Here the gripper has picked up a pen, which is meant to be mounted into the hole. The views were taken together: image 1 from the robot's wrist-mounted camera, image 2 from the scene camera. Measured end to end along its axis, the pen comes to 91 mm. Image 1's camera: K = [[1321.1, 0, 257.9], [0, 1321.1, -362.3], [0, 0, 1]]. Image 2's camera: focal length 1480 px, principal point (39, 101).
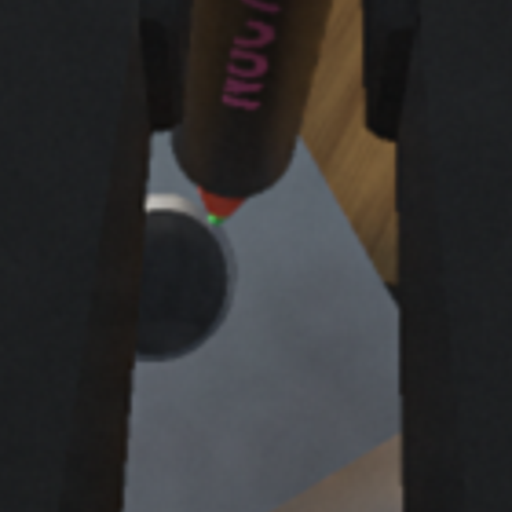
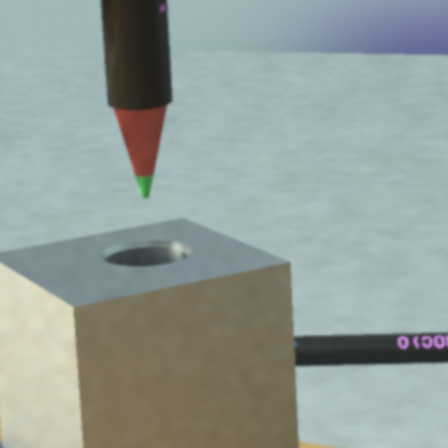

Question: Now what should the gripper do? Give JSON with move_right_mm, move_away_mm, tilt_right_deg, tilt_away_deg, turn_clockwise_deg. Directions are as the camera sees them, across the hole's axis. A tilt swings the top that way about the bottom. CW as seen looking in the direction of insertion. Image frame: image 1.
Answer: {"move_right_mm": -5.4, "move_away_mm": 0.1, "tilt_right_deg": -5, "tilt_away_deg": 1, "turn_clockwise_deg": 0}
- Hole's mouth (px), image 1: (156, 275)
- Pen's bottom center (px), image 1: (217, 220)
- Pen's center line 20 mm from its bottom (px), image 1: (240, 99)
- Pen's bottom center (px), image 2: (145, 197)
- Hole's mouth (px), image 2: (146, 252)
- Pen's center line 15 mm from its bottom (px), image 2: (139, 97)
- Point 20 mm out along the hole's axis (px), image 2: (137, 121)
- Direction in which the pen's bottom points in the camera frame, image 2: [0.08, 0.96, 0.27]
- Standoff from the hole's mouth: 9.8 mm
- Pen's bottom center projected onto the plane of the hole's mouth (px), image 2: (149, 263)
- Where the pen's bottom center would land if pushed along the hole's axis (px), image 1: (219, 268)
